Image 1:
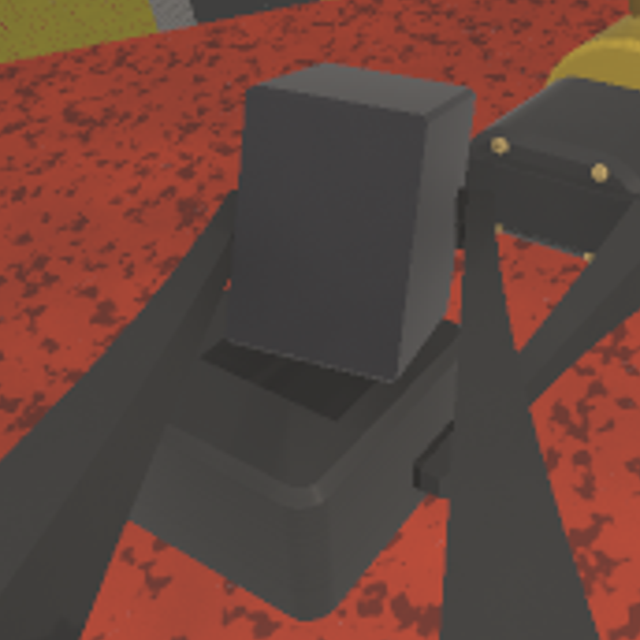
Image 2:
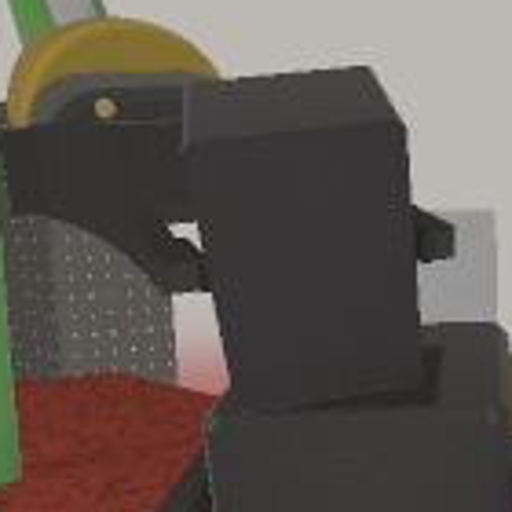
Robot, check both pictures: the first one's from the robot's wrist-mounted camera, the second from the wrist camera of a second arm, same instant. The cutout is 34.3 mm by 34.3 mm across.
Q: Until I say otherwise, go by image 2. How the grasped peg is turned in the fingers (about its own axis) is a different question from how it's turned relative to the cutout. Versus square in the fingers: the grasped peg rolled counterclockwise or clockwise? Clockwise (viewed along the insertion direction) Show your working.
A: Across its leading end, its midline runs from (239, 366) to (401, 341)
Square in the fingers, that would run from (243, 376) to (396, 332)
So it's rolled about 14° clockwise
Answer: clockwise
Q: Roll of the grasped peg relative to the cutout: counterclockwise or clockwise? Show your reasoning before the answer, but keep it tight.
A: Across its leading end, its midline runs from (239, 366) to (401, 341)
Matched to the cutout, that would run from (241, 355) to (402, 352)
So it's rolled about 15° counterclockwise
Answer: counterclockwise
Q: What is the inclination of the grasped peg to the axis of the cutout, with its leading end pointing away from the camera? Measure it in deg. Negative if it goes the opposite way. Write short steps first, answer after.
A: If it were straight, the grasped peg would be seen about 71° from end-on
It's seen about 58° from end-on
Its rear end leans 71 - 58 = 13° closer to the camera, so its leading end points farther from the camera
Answer: 13
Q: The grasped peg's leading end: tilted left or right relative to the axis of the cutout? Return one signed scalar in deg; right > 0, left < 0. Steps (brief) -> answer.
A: Leading end at (322, 353)
50 mm back along its center line: (286, 100)
If it were straight, that would be at (296, 87)
The difference has a component of 10.0 px left
At about 5.91 px/mm, that's 10.0 / 5.91 = 1.7 mm
Its rear end leans asin(1.7 / 50) = 2° that way, so its leading end points right
Answer: 2
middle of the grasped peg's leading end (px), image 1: (343, 329)
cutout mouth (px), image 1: (320, 339)
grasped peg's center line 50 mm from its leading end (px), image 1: (369, 86)
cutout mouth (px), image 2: (353, 374)
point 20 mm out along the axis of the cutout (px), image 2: (345, 276)
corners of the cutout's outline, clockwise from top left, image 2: (285, 349), (444, 344), (435, 405), (246, 410)
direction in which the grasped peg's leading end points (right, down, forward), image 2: [0.03, 0.83, 0.55]
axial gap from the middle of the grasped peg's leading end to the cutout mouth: 4.7 mm
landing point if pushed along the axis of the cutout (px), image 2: (324, 376)
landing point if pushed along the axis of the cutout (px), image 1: (344, 348)
